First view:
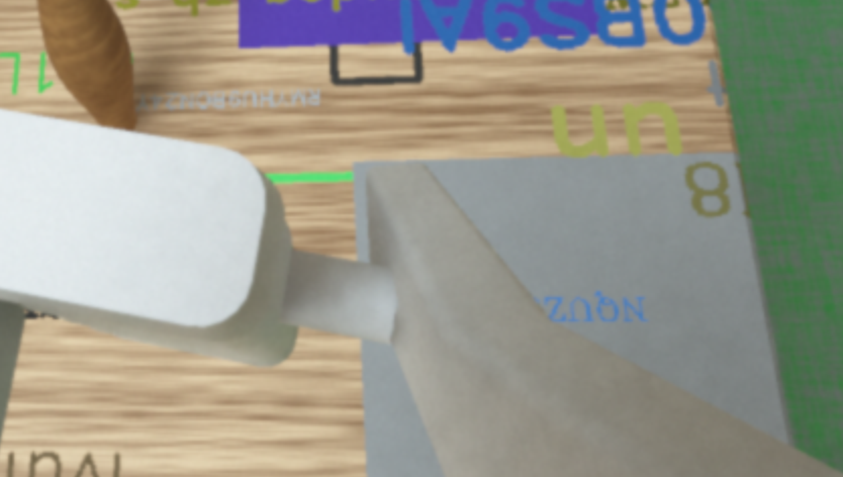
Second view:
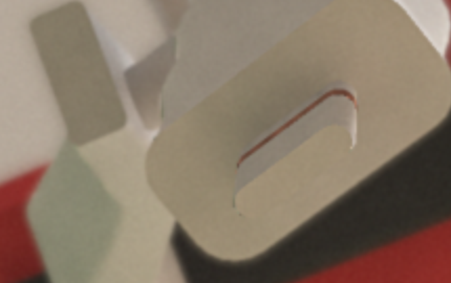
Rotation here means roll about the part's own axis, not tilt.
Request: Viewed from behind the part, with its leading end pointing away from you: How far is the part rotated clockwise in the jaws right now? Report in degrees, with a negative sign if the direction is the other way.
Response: 16
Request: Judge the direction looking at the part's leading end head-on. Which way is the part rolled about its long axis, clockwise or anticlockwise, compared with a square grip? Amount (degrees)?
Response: 16 degrees anticlockwise
